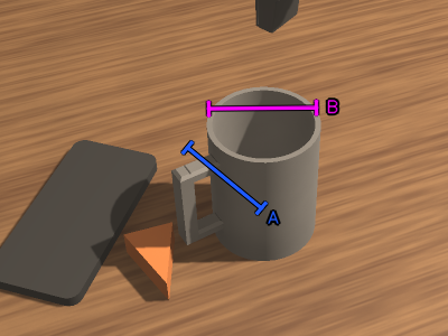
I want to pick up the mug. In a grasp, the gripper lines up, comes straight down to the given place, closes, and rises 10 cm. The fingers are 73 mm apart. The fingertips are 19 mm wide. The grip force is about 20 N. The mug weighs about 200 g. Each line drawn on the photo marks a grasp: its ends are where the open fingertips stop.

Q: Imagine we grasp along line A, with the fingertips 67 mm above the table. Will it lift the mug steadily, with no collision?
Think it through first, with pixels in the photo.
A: Open fingertips: (187, 147) and (261, 208)
Way in: clear.
The fingers overlap it by 26 mm from their tips.
Width at the pads: 49 mm
Once gripped, the pads press on it head-on.
Weight: about 200 g
Center of mass: (256, 184), 26 mm horizontally from the middle of where it's gripped
The pads can hold that.
Answer: Yes
